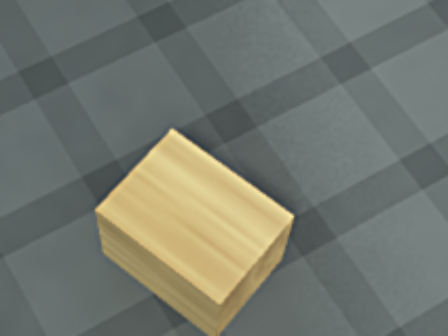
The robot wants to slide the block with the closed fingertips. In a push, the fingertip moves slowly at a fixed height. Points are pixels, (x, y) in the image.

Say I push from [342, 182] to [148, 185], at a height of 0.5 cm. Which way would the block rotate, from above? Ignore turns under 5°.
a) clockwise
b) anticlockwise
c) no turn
b
